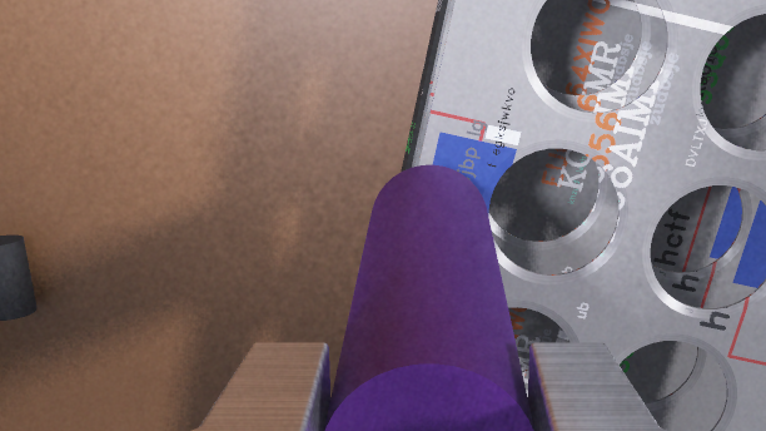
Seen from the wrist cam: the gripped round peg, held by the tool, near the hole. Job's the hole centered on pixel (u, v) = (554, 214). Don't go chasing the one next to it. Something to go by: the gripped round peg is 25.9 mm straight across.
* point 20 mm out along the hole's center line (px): (565, 237)
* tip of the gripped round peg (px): (429, 223)
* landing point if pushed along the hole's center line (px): (429, 219)
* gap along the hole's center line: 3.8 mm

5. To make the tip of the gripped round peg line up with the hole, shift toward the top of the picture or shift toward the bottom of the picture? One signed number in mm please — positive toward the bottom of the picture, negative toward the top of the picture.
-1.1

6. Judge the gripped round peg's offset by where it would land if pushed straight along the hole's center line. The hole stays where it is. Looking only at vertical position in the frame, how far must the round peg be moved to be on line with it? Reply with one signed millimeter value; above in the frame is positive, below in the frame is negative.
+1.1 mm
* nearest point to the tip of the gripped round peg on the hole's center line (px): (556, 218)

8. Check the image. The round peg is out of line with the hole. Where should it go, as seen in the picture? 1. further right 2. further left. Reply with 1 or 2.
1

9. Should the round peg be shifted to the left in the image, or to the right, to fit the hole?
It should be shifted to the right.
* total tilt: 0°
